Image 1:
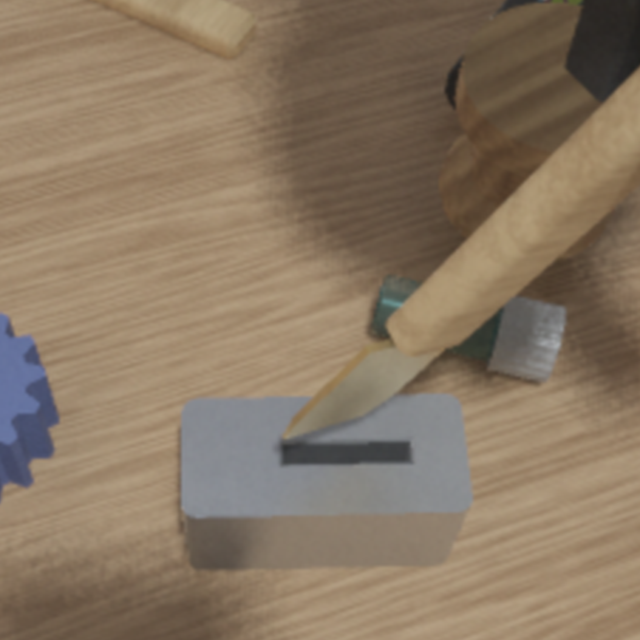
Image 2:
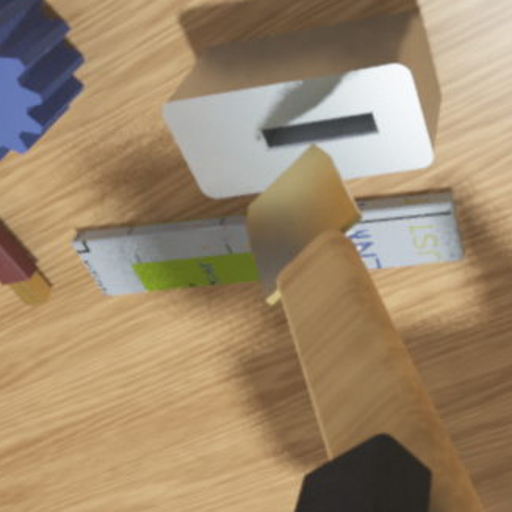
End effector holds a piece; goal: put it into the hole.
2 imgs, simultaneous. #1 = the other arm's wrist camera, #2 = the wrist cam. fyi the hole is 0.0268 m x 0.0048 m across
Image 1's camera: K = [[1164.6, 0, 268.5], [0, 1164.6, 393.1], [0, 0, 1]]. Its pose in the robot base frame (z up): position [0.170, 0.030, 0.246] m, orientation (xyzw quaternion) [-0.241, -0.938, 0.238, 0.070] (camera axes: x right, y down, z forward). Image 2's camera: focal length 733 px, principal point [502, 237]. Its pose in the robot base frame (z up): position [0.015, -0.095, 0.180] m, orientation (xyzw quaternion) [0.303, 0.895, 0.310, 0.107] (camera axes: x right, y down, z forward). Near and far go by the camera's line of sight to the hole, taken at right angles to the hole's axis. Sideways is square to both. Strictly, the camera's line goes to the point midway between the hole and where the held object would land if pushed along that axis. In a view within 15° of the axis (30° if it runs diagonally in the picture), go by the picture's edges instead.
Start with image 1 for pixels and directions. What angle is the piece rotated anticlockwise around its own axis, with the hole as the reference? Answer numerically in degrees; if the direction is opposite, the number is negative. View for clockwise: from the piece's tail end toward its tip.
+26
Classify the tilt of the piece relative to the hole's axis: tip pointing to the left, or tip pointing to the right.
left
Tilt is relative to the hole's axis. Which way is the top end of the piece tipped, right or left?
It's tipped right.
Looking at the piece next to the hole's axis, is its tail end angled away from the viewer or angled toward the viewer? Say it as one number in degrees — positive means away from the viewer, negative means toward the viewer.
+6
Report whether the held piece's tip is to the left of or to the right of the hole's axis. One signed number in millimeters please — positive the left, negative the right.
+5.4
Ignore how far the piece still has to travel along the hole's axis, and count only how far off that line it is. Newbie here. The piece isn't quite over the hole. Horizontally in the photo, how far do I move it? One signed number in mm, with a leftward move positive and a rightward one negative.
-5.4 mm
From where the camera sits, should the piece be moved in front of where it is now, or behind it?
behind
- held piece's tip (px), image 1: [323, 425]
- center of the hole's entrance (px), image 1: [347, 452]
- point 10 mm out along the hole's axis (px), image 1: [350, 430]
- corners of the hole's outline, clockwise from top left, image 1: [281, 442], [411, 440], [413, 461], [282, 464]
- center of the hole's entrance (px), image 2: [318, 131]
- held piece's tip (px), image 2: [281, 175]
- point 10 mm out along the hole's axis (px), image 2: [309, 154]
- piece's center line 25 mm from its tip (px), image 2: [303, 232]
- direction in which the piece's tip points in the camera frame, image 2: [-0.40, -0.50, 0.77]
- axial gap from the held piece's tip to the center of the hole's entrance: 14.9 mm
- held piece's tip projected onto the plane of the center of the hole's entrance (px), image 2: [297, 140]
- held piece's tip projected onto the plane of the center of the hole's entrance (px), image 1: [319, 458]
